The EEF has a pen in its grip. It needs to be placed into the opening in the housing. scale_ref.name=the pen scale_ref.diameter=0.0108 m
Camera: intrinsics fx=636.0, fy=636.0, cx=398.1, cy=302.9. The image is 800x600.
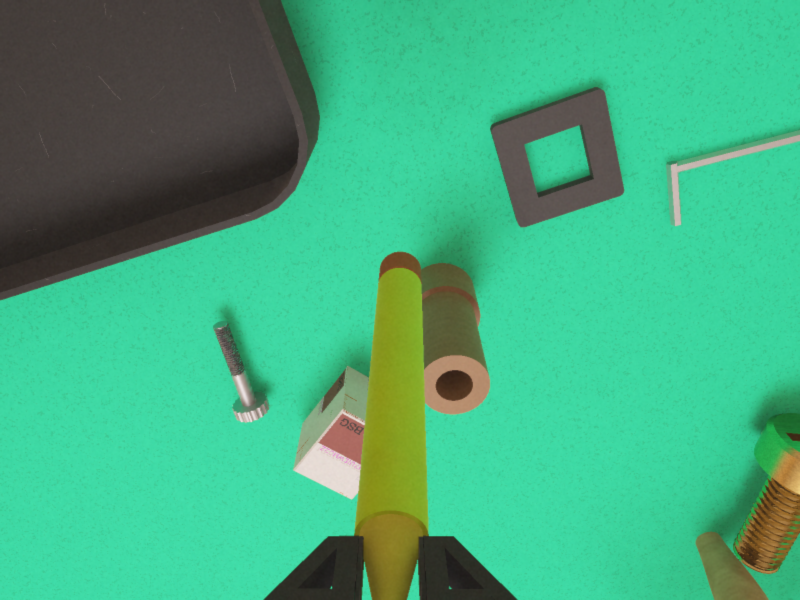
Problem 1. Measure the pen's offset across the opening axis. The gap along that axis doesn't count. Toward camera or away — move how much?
42.6 mm away from the camera.
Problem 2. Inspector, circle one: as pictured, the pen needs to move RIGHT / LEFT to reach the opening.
Right
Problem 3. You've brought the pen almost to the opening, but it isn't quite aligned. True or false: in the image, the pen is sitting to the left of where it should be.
True
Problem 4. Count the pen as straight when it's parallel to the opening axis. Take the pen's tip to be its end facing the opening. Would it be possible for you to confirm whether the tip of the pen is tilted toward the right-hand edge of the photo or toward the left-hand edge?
It is tilted toward the right-hand edge.
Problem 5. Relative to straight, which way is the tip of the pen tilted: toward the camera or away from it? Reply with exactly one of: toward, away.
toward
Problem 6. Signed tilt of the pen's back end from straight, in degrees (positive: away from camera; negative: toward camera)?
+2°
